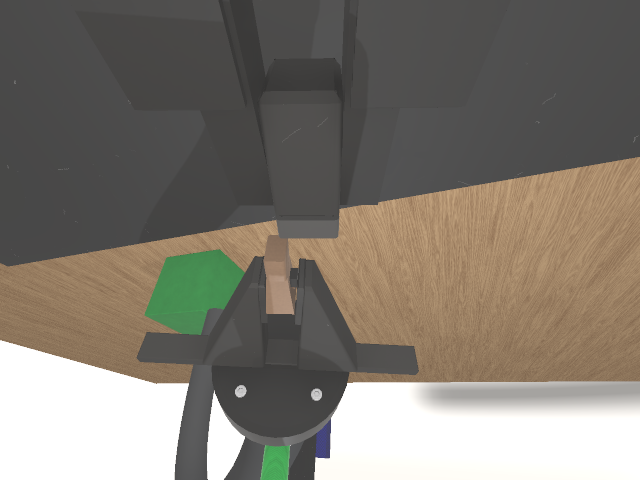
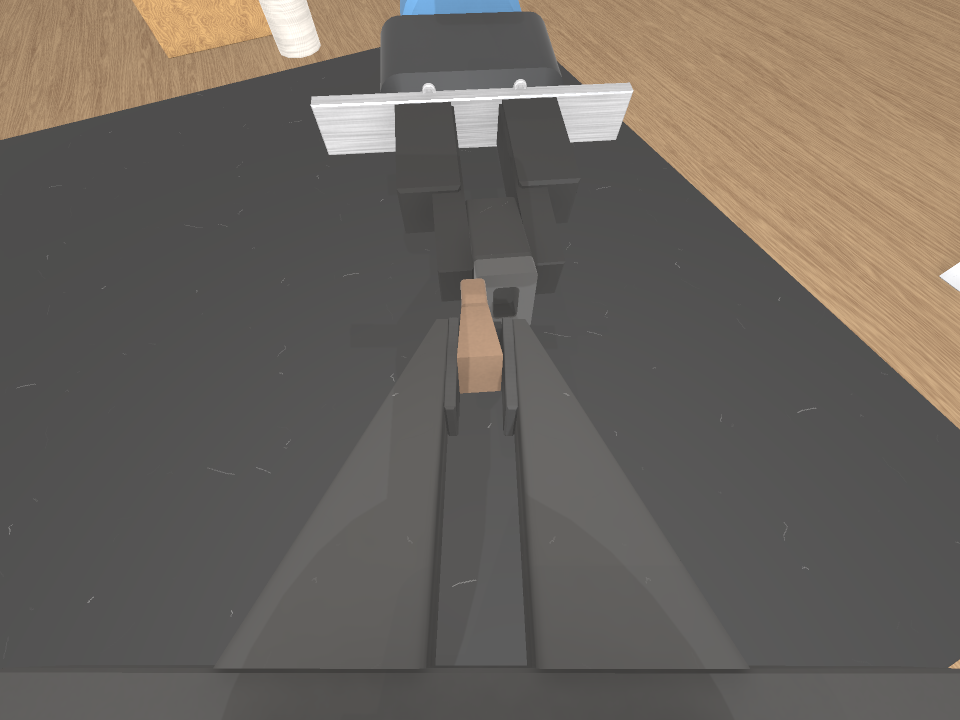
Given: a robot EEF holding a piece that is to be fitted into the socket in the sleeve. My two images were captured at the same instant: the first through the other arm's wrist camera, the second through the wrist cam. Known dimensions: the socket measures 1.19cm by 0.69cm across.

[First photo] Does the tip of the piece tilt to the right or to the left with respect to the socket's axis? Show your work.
Tip at (276, 247)
20 mm back along its center line: (280, 287)
If it were straight, that would be at (282, 286)
The difference has a component of 2.1 px to the left
At about 2.97 px/mm, that's 2.1 / 2.97 = 0.7 mm
Its back end leans asin(0.7 / 20) = 2° that way, so its tip points to the right
So: right
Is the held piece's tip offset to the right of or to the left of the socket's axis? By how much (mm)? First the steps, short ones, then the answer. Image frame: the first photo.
Tip at (276, 247), socket at (309, 212)
Gap along the axis ≈ 5.4 mm
Pushed straight in, it lands at (273, 235)
Its miss has a component of 38.3 px to the left
Scale that way ≈ 3.44 px/mm
Offset = 38.3 / 3.44 = 11.1 mm
So: 11.1 mm left
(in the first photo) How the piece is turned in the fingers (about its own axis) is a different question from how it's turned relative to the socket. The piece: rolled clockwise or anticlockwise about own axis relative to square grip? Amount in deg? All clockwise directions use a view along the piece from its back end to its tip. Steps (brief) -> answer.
Across its tip, its midline runs from (265, 247) to (286, 248)
Square in the fingers, that would run from (265, 247) to (286, 248)
So it's rolled about 0°
So: 0°
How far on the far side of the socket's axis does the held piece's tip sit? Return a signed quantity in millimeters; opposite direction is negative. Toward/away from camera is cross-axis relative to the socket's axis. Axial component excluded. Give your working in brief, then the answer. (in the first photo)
The first photo: tip at (276, 247), socket at (309, 212)
The second photo: tip at (472, 294), socket at (505, 303)
Let g be the gap along the axis, d the offset away from the first photo's camera, and s the offset to the right in the first photo
s ≈ -11.1 mm
In the first photo it looks 9.9 mm out along the axis: 0.74 g - 0.67 d - 0.05 s = 9.9
In the second photo it looks -4.0 mm out along the axis: 0.71 g + 0.66 d + 0.24 s = -4.0
Solving: g = 5.5 mm, d = -7.9 mm
So: -7.9
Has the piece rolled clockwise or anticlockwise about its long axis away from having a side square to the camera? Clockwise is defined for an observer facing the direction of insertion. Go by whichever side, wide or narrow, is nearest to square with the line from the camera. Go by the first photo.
anticlockwise
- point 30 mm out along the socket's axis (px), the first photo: (313, 272)
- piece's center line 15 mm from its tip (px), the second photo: (476, 337)
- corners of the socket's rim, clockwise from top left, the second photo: (494, 289), (518, 287), (515, 316), (493, 318)
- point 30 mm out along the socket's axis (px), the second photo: (523, 389)
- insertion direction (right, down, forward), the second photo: [-0.11, -0.79, 0.60]
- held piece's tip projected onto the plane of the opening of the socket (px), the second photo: (471, 280)
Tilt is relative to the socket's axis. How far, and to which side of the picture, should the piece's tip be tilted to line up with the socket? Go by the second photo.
2° to the left
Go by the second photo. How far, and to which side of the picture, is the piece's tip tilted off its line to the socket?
2° to the right
